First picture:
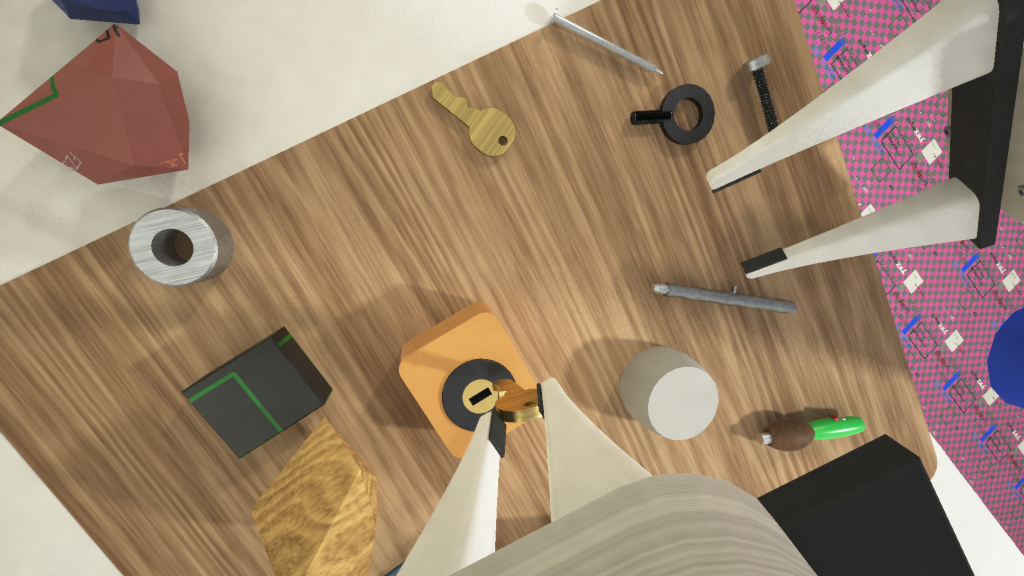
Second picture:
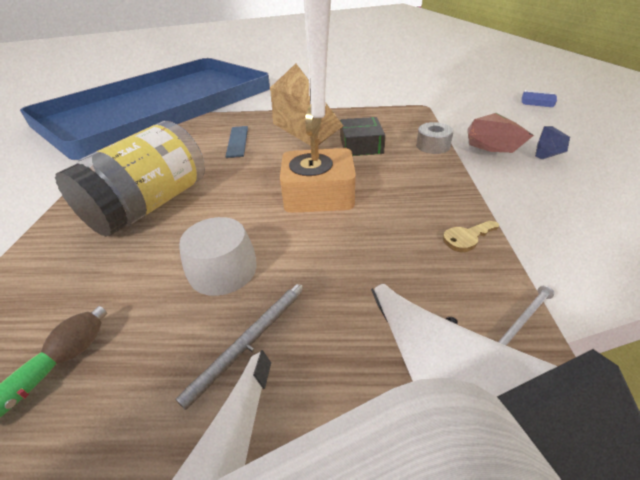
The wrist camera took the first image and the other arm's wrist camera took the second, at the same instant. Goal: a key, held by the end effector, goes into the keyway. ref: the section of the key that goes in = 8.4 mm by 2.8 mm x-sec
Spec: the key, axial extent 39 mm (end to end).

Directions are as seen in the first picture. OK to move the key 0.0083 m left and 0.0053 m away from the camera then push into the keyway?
No. Swing the key's rear end 10° left and 2° away from the camera, pivoting on its leading end. Turn it 20° counterclockwise, as seen from its rear end. Then make that move, and guide it straight in.
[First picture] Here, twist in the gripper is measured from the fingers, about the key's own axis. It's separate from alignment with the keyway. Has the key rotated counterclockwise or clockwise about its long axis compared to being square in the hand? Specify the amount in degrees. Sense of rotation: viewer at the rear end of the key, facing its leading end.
23° clockwise
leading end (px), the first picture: (498, 383)
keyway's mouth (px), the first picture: (480, 396)
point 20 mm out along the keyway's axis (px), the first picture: (486, 416)
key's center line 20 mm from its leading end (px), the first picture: (514, 396)
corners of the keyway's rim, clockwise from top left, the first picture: (468, 398), (488, 387), (492, 394), (472, 405)
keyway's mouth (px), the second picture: (310, 163)
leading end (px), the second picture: (315, 159)
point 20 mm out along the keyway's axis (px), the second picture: (309, 135)
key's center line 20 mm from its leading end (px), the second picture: (314, 133)
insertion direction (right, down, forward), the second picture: [0.04, 0.75, 0.66]
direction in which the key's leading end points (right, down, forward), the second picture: [0.03, 0.63, 0.78]
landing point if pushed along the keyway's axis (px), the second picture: (316, 169)
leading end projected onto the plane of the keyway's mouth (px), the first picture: (495, 377)
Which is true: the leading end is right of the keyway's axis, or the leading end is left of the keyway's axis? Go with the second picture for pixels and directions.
right
